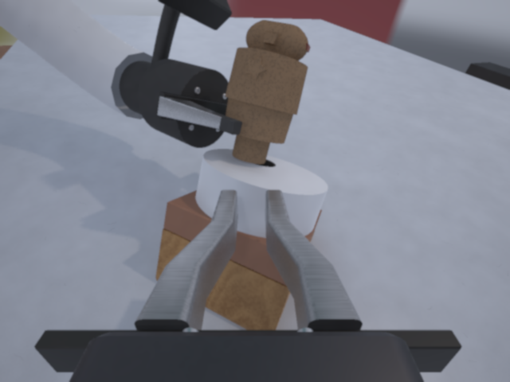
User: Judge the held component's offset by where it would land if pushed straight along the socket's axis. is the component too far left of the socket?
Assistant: yes
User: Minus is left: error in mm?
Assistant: -9.0 mm
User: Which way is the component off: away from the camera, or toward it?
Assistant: toward
